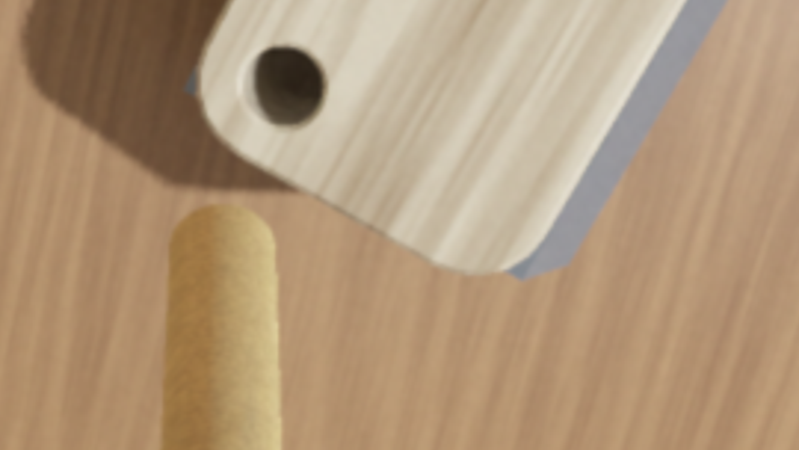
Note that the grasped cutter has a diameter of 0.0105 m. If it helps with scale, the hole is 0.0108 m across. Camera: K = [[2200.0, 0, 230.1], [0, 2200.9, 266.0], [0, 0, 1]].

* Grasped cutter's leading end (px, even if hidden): (222, 243)
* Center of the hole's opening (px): (282, 86)
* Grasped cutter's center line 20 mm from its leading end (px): (221, 361)
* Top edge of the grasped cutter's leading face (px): (222, 207)
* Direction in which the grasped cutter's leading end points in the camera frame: [0.00, -0.55, 0.83]

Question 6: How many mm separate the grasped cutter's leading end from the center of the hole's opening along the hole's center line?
Hard to tell from nearly end-on: probably 66 to 96 mm. A look from the side would settle it.
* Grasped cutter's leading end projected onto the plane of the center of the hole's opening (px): (320, 125)

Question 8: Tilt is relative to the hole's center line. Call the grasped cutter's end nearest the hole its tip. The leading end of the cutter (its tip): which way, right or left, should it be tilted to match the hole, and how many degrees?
Right, 9.0°

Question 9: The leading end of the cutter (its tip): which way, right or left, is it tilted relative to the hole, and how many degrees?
Left, 9.0°

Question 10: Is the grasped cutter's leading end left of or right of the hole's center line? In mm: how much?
5 mm right

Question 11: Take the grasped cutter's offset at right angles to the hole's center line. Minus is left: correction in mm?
-5 mm

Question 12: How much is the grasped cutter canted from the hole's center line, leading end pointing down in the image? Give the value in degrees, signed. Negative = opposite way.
-20.9

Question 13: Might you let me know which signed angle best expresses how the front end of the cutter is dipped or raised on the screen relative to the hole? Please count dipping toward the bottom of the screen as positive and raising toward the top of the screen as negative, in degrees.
-20.9°

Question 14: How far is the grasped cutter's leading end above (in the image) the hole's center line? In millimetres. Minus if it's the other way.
-5
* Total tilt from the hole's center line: 22.9°
